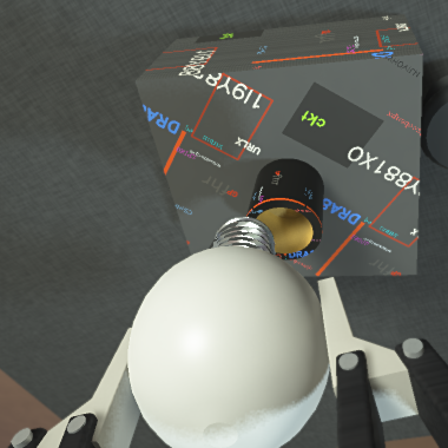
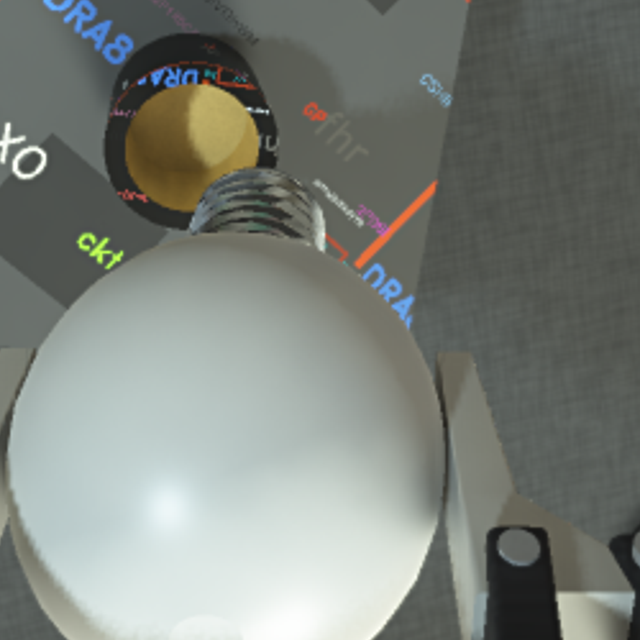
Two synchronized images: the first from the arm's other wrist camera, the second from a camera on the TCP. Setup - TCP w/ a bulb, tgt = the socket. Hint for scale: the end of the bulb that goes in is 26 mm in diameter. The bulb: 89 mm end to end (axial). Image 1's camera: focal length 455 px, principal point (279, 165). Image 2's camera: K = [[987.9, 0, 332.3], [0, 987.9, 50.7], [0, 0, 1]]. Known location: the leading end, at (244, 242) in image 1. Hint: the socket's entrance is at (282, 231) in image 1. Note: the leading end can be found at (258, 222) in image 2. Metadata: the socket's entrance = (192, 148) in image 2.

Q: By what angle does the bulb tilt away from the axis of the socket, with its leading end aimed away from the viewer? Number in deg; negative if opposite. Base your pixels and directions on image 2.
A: -8

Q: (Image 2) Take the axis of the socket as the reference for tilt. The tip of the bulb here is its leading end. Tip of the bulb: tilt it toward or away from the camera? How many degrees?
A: Away, 8°

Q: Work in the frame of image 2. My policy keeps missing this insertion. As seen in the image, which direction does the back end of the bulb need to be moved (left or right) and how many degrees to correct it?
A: Right, 11 degrees

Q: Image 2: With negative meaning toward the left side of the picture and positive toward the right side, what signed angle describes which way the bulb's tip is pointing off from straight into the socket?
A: +11°

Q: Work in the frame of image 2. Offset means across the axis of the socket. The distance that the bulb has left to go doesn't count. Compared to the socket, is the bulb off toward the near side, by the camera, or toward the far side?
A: Toward the far side, 13 mm.
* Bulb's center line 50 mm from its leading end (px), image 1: (234, 323)
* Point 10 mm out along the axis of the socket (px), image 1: (280, 246)
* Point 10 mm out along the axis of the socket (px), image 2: (194, 163)
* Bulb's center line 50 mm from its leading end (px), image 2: (236, 398)
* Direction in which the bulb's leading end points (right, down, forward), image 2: [-0.01, -0.36, 0.93]
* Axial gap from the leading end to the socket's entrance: 16 mm
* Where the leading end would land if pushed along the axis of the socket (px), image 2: (250, 194)
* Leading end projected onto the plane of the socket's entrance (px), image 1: (251, 217)

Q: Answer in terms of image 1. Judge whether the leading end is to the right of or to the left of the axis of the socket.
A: Left

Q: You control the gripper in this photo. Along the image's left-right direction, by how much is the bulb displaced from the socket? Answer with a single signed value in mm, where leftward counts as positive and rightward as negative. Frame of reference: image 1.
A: +15 mm
